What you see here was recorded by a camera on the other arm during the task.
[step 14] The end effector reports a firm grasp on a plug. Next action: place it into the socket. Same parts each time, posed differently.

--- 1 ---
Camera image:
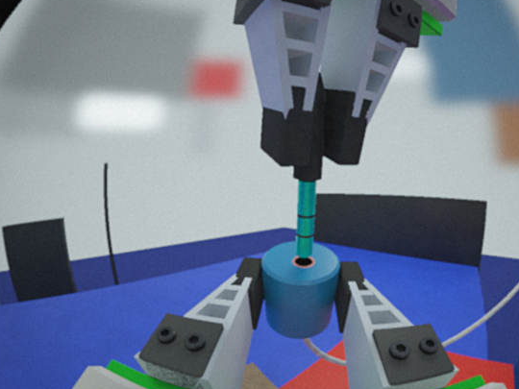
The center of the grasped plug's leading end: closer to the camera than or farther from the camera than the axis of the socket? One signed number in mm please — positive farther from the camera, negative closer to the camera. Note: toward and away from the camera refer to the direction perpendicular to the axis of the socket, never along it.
0

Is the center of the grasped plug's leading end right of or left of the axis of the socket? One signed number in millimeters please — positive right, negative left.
0

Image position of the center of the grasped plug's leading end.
[303, 255]

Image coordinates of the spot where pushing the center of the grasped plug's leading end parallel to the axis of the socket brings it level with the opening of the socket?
[303, 261]

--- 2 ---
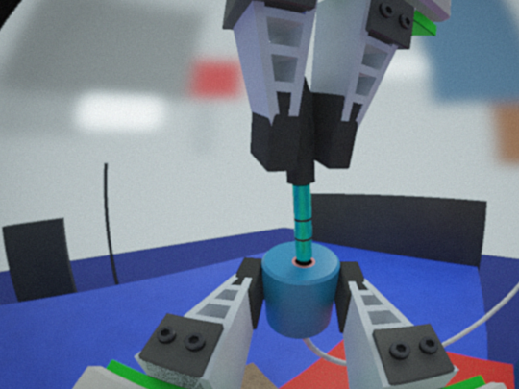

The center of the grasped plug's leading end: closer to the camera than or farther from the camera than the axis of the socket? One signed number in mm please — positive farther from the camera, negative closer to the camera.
0

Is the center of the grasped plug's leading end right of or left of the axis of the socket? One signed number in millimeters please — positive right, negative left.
0

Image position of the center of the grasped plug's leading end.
[304, 258]

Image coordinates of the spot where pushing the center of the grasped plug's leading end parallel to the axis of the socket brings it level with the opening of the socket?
[303, 261]

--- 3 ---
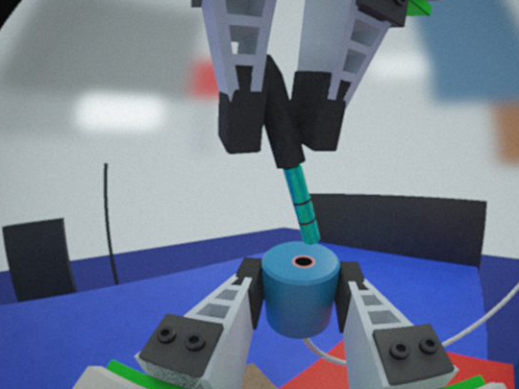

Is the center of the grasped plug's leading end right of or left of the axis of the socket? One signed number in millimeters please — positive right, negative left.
3

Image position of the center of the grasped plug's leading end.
[312, 241]

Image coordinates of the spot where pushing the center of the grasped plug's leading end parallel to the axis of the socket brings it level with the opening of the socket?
[310, 261]

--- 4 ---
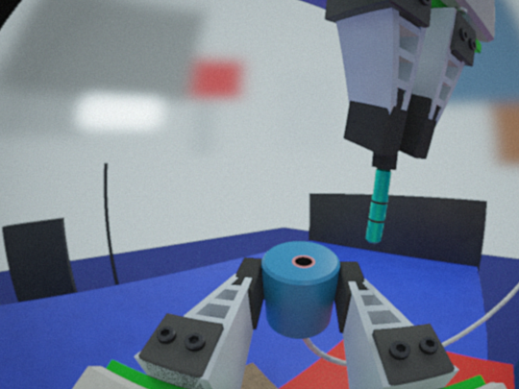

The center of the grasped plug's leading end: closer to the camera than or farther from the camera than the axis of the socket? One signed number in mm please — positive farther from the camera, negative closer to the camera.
11

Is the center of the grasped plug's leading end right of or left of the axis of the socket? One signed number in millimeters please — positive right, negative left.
27

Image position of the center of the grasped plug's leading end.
[372, 240]

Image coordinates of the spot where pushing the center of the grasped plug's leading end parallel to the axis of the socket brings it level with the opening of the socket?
[369, 255]

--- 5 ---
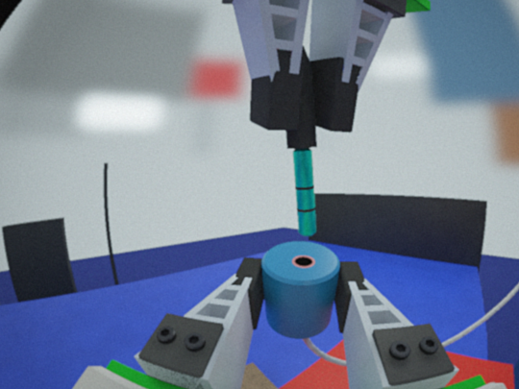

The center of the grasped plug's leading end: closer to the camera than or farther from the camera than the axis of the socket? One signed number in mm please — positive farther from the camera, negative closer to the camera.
-2

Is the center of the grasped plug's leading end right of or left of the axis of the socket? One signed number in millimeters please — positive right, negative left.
1

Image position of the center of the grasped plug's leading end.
[307, 233]

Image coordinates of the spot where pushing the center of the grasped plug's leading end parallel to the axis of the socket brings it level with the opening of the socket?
[305, 264]
